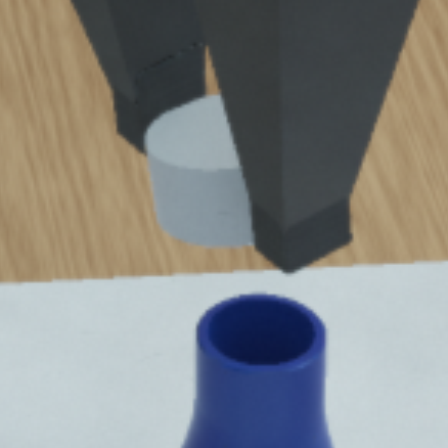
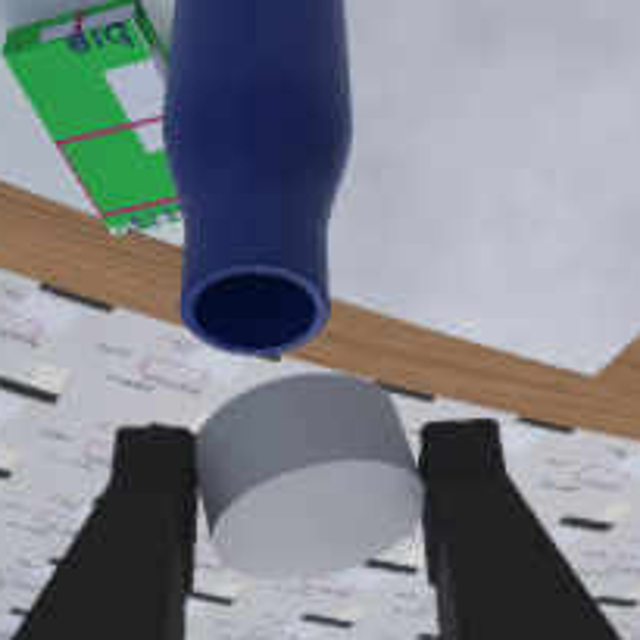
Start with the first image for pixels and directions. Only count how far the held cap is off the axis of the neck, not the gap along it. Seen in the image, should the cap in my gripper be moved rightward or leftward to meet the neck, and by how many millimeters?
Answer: Rightward, 3.6 mm
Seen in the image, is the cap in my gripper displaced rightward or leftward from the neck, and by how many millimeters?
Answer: Leftward, 3.6 mm
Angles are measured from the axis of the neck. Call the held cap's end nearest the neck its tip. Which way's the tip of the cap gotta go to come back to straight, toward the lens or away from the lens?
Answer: Away
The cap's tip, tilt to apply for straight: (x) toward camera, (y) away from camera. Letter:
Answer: y
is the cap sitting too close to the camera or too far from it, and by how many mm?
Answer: too far from the camera, 3.8 mm
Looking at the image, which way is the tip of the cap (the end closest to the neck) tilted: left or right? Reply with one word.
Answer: right
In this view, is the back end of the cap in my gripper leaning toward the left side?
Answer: Yes
